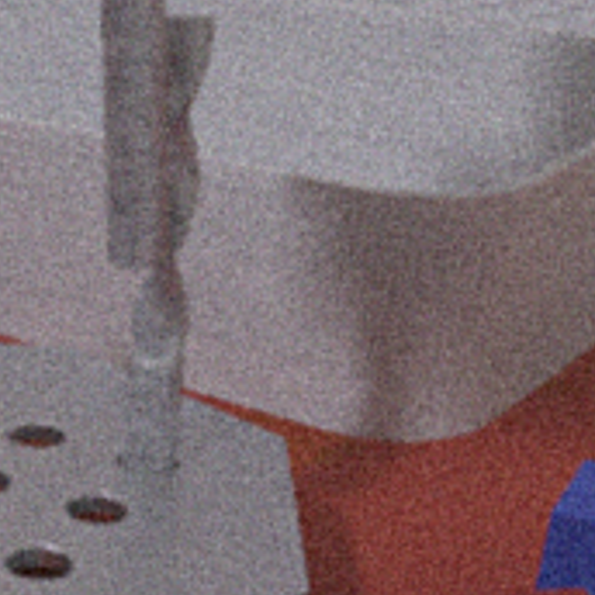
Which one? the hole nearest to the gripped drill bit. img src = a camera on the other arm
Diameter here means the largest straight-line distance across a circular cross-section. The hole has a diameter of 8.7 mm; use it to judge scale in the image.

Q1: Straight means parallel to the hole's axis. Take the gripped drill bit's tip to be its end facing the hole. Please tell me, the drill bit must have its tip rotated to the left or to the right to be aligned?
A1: To the left.
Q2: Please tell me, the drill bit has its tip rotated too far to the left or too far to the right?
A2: Too far to the right.
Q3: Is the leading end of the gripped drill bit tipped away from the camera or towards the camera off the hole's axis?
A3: towards
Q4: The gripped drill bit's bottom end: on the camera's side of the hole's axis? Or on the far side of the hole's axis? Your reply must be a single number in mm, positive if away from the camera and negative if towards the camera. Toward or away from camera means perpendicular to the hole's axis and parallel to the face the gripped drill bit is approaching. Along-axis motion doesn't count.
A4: 2.1
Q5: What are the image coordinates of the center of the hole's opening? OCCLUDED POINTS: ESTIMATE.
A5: [97, 508]
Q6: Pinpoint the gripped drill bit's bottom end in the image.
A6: [138, 262]
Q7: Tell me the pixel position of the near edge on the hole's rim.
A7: [96, 522]
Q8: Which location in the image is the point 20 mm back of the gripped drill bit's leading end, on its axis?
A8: [135, 102]
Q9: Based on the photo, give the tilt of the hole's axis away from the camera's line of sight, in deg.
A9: 63.5
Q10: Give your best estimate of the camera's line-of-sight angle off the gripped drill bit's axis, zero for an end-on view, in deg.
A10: 74.9
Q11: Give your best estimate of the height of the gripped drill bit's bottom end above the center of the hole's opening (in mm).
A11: 33.9
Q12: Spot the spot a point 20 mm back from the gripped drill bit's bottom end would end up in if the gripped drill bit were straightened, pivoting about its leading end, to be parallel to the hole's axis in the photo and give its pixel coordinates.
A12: [150, 103]
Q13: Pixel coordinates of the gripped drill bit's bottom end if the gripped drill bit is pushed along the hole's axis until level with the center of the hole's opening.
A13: [120, 502]
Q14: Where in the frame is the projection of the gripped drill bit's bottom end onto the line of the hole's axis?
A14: [113, 267]
